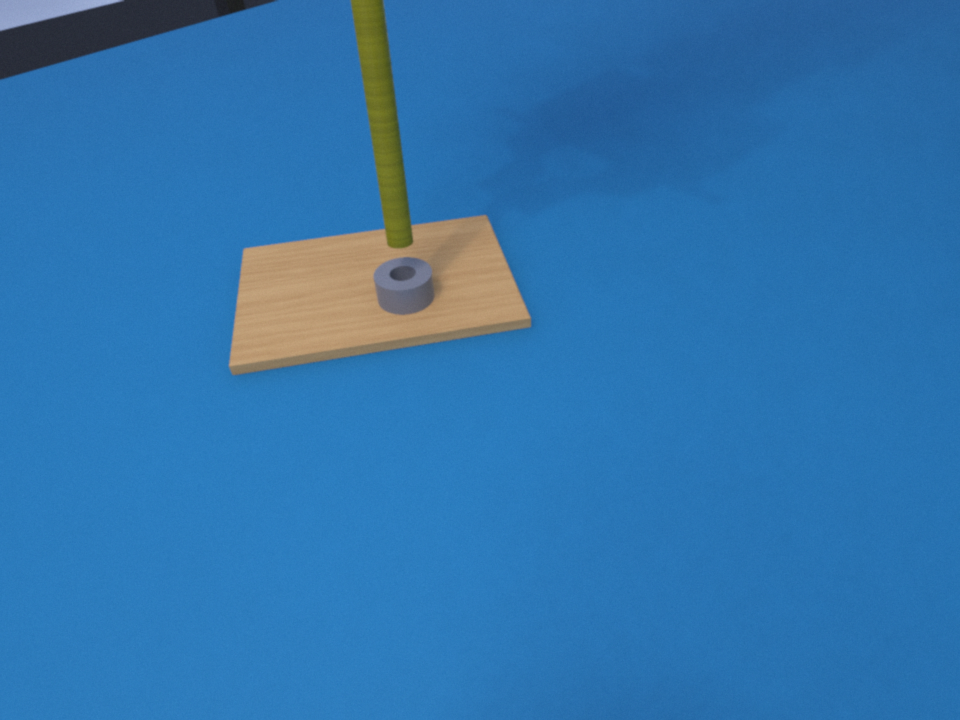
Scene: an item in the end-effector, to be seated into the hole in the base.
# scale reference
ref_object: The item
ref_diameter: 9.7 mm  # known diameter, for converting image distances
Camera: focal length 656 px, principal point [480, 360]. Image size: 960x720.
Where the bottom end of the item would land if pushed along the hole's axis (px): [404, 270]
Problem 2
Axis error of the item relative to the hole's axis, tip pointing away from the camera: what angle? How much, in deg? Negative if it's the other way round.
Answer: -4.2
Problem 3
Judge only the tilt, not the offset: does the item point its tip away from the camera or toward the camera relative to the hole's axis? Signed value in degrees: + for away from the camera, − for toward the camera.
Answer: -4.2
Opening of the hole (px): [402, 273]
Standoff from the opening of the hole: 12.4 mm
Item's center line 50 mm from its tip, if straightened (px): [381, 106]
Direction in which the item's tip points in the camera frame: [0.05, 0.79, 0.61]
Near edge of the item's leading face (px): [401, 248]
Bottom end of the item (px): [400, 242]
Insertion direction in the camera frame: [0.04, 0.74, 0.67]
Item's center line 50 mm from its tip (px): [381, 102]
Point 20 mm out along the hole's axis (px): [396, 226]
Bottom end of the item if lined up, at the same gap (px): [398, 245]
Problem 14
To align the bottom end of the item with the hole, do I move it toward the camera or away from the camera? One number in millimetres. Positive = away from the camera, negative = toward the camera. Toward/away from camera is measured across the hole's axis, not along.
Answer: -1.7
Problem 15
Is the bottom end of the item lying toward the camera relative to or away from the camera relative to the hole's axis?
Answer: Away
